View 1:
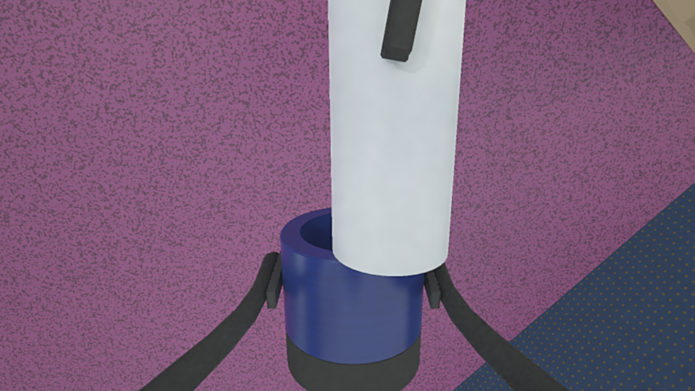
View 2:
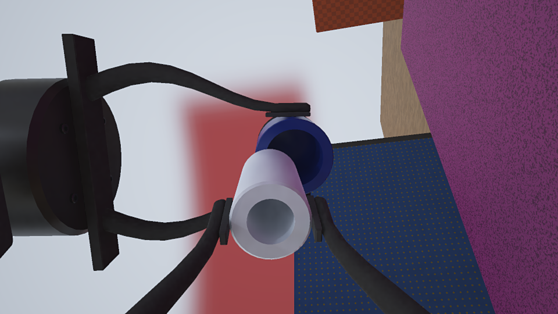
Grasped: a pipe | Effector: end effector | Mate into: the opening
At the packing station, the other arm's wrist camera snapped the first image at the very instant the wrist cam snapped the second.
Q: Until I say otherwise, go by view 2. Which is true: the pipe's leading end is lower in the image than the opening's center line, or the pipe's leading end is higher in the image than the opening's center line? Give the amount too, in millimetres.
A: lower, 9 mm
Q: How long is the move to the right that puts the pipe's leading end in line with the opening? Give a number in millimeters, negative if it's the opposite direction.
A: 12
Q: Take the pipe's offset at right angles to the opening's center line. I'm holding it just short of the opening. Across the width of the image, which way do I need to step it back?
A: To the right.
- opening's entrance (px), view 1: [353, 229]
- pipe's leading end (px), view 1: [389, 248]
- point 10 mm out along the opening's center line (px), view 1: [352, 193]
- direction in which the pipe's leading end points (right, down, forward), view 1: [0.01, 0.95, 0.31]
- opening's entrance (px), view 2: [294, 158]
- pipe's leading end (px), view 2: [269, 176]
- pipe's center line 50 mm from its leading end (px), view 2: [270, 212]
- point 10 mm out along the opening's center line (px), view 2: [296, 162]
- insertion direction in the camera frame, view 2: [-0.03, -0.20, 0.98]
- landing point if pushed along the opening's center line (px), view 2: [269, 176]
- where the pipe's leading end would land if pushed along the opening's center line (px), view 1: [389, 249]
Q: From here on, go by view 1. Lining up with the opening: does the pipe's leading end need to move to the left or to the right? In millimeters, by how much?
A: left, 9 mm
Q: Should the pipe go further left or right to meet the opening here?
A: left
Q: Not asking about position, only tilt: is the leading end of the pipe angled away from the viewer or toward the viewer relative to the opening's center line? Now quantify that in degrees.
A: 0°
